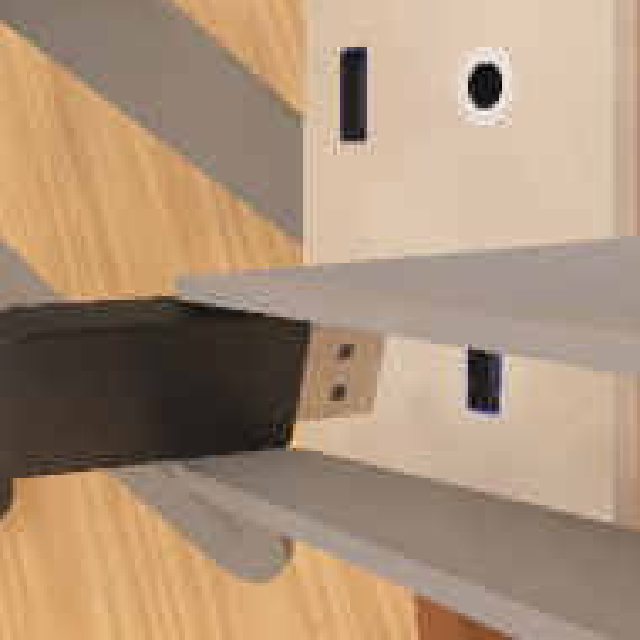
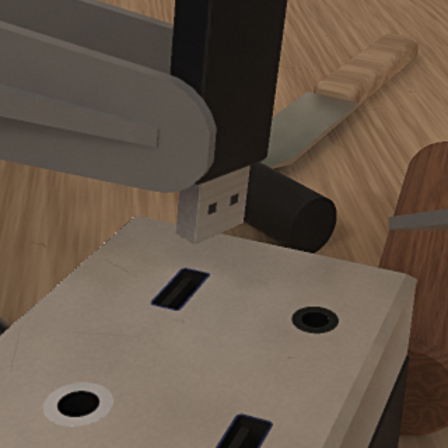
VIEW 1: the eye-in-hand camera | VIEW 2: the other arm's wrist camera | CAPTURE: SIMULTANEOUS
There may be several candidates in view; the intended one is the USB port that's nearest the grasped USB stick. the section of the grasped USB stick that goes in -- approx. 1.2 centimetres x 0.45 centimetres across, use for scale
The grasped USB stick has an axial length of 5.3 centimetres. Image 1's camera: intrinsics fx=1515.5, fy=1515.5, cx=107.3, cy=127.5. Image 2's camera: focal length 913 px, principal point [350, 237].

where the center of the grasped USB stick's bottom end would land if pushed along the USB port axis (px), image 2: [210, 294]
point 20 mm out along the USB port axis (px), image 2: [178, 186]
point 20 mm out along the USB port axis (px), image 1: [356, 366]
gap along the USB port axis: 13.1 mm
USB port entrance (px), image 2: [181, 288]
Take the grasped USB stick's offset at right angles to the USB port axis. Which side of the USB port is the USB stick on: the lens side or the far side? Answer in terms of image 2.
the lens side
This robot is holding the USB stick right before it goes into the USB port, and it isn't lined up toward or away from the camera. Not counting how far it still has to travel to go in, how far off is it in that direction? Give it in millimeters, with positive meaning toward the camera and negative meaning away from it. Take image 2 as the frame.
+2.2 mm
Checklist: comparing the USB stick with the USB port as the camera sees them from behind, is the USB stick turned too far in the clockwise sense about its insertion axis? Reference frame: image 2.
Yes
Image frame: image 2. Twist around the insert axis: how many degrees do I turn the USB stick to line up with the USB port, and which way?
19°, counterclockwise
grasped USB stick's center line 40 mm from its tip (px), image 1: [69, 387]
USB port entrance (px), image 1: [483, 359]
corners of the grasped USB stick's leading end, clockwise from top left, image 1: [369, 307], [390, 322], [373, 414], [352, 397]
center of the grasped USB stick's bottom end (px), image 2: [210, 229]
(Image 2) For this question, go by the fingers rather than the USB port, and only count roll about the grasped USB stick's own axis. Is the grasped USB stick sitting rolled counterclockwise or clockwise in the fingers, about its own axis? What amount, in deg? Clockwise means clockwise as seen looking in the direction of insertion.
clockwise, 19°
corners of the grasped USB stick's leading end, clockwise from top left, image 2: [174, 234], [224, 213], [243, 223], [194, 245]
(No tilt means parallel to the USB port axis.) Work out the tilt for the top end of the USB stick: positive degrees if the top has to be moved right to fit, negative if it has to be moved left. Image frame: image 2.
-5°
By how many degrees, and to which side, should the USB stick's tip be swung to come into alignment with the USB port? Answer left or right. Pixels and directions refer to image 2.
5 degrees, right
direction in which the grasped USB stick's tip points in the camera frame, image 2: [-0.16, 0.87, 0.47]
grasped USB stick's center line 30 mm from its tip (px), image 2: [227, 57]
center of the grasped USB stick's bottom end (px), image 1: [371, 360]
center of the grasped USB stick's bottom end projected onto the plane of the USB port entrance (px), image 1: [452, 356]
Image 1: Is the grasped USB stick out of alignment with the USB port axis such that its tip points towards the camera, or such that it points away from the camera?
towards
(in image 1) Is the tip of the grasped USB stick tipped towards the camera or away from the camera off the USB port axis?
towards
